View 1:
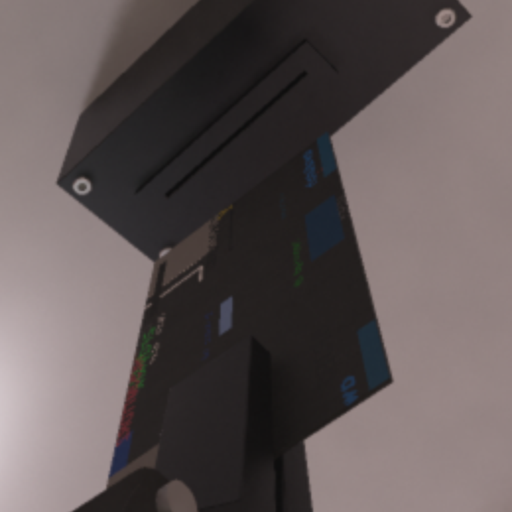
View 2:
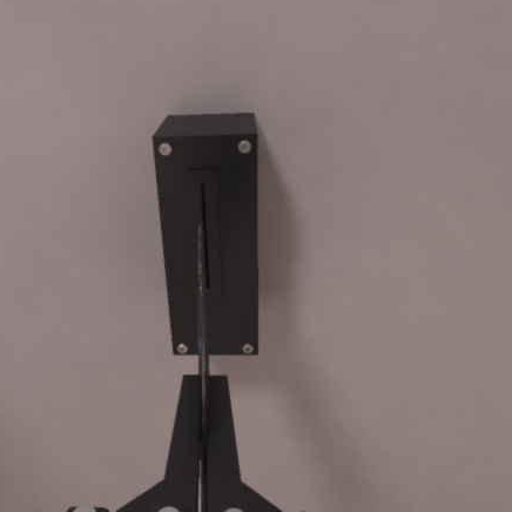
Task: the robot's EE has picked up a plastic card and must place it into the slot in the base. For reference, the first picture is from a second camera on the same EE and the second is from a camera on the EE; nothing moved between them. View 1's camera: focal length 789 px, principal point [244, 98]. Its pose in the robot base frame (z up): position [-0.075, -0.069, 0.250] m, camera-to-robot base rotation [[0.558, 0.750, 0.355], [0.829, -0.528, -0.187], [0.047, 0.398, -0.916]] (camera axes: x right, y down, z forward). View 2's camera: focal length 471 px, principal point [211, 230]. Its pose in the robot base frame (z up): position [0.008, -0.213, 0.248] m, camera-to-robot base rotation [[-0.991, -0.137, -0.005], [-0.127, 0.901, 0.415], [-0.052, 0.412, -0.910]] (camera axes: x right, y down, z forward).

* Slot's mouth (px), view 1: [234, 136]
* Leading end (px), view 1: [239, 199]
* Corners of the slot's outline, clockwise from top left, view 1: [167, 193], [301, 74], [304, 76], [170, 195]
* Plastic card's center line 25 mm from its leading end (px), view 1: [238, 253]
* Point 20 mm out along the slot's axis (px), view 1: [236, 171]
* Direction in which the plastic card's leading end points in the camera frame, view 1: [0.01, -0.33, 0.94]
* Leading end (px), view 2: [199, 276]
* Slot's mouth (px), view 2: [205, 239]
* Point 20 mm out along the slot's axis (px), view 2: [202, 259]
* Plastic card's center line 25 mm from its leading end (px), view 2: [200, 312]
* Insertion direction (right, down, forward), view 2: [0.05, -0.41, 0.91]
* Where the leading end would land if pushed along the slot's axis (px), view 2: [205, 239]
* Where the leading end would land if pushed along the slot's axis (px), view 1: [234, 136]
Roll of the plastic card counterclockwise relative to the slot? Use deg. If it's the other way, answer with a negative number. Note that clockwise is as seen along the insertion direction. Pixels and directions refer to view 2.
-4
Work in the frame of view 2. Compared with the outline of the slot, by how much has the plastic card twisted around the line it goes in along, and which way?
Clockwise, 4°.
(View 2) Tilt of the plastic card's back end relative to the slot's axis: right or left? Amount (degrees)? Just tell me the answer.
5 degrees right
